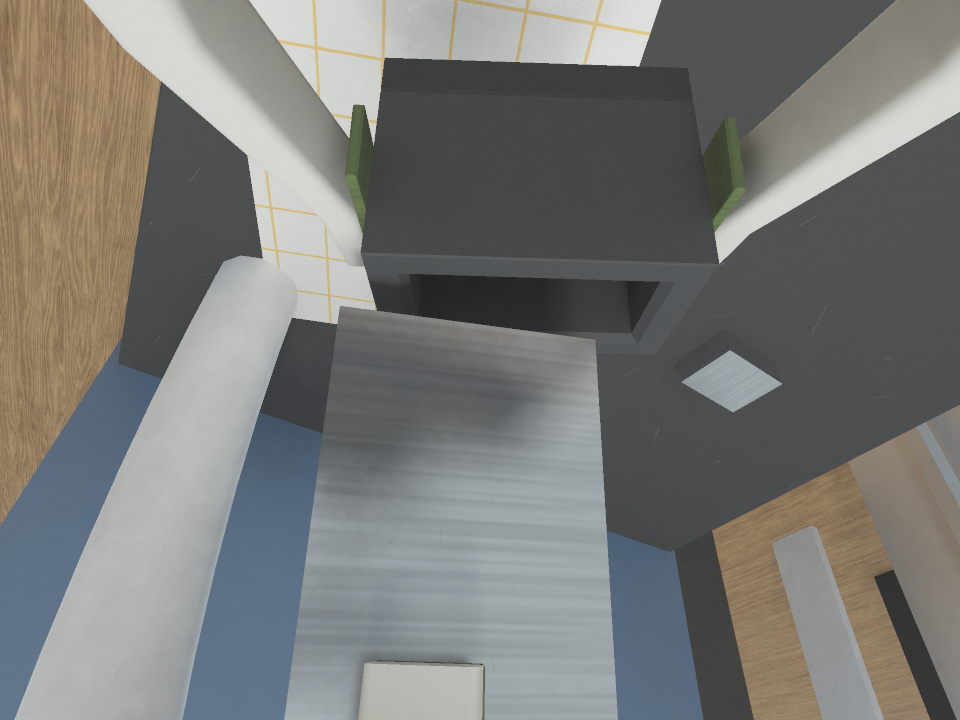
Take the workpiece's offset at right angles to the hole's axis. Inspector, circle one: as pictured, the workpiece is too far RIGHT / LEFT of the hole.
Left

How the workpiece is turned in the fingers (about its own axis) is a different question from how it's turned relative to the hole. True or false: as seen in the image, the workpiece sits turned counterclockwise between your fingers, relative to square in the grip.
False

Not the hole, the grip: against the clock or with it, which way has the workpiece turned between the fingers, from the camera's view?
with

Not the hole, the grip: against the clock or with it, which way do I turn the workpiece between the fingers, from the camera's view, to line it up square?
against

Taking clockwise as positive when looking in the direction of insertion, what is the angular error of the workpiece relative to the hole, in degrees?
12.4°

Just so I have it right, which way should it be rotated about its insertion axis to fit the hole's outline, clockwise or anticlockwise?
Anticlockwise

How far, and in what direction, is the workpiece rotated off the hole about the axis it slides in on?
12.4 degrees clockwise

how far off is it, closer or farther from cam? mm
closer, 1 mm

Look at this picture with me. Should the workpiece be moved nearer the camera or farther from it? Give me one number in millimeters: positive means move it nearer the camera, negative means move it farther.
-1 mm

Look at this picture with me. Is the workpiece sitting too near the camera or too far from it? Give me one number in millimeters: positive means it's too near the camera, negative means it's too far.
+1 mm
